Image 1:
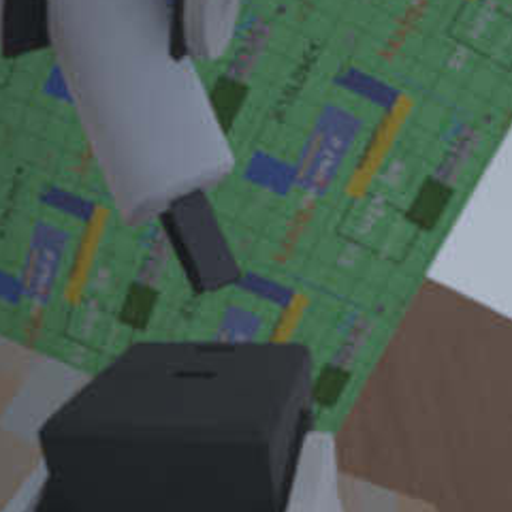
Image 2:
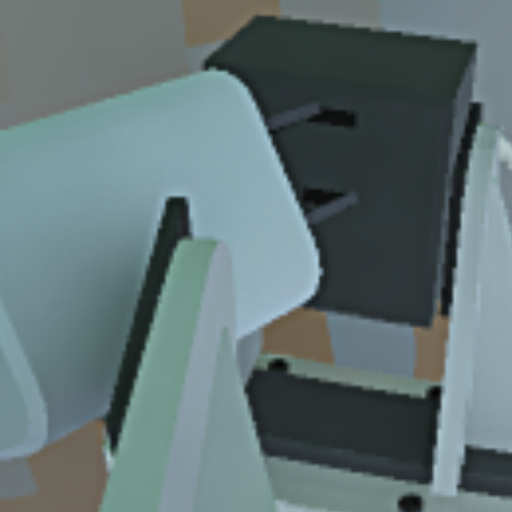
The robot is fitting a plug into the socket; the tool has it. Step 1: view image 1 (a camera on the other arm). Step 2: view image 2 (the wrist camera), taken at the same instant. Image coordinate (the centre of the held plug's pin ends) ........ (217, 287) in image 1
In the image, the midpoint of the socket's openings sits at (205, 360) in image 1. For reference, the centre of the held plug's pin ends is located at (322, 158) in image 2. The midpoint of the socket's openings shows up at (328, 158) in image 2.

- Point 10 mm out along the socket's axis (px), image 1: (200, 306)
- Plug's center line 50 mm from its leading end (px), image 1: (110, 40)
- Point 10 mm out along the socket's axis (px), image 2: (311, 185)
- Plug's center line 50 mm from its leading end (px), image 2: (28, 281)
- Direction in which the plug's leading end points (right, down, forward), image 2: [0.55, -0.24, 0.80]
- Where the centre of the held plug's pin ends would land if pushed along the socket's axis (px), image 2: (343, 126)
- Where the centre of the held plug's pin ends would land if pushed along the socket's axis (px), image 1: (223, 350)
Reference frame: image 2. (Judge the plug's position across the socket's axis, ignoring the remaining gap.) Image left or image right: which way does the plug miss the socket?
Image right
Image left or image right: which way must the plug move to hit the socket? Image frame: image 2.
Image left
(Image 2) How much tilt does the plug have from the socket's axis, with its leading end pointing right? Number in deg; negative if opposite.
23
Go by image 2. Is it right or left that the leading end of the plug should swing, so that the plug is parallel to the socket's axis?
Left
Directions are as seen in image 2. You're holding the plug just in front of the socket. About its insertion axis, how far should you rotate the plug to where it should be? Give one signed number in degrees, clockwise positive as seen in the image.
+34°
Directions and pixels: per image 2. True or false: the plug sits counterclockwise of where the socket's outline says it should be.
True.
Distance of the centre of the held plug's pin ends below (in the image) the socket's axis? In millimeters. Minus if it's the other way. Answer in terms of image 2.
-5.0
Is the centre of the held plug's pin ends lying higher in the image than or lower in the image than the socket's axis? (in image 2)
Higher
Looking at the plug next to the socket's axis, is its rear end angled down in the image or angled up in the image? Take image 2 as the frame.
Up
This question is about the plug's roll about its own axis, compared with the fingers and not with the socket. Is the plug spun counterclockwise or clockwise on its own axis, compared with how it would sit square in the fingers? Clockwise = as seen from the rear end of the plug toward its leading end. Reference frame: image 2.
Counterclockwise
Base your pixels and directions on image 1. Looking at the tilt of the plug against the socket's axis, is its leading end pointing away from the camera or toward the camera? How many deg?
Toward, 10 deg
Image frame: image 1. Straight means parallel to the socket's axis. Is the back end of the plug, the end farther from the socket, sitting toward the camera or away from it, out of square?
Away from it
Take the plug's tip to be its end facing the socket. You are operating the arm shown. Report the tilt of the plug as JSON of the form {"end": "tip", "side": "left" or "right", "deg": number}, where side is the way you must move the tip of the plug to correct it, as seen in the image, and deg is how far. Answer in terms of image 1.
{"end": "tip", "side": "left", "deg": 21}
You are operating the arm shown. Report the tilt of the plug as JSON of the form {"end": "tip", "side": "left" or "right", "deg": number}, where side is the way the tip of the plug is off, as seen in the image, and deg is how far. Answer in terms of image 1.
{"end": "tip", "side": "right", "deg": 21}
